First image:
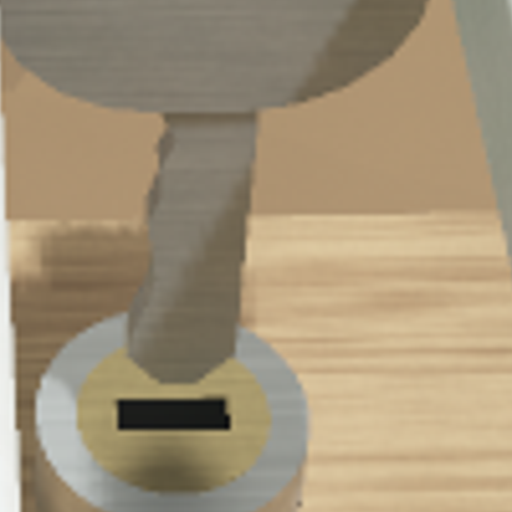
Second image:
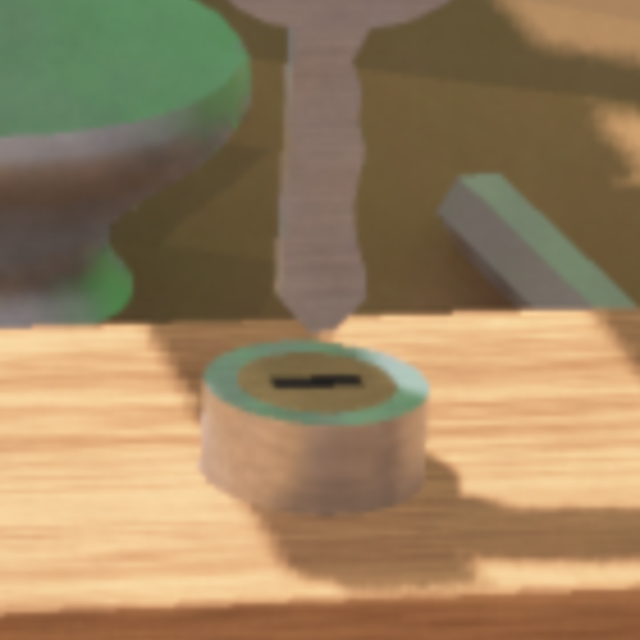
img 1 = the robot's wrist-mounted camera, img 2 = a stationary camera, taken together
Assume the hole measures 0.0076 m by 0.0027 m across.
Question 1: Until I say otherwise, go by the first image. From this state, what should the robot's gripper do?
It's lined up and straight, so push it straight in.
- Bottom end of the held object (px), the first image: [176, 371]
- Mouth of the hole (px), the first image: [172, 414]
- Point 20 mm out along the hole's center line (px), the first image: [188, 218]
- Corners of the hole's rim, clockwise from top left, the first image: [115, 400], [226, 398], [230, 429], [118, 431]
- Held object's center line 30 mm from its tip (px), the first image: [201, 54]
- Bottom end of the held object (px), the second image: [319, 327]
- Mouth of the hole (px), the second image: [316, 382]
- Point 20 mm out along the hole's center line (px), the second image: [328, 155]
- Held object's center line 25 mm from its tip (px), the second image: [334, 41]
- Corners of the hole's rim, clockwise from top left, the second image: [268, 377], [357, 374], [365, 386], [275, 390]
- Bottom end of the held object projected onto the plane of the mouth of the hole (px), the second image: [316, 381]
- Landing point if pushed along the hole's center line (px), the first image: [173, 416]
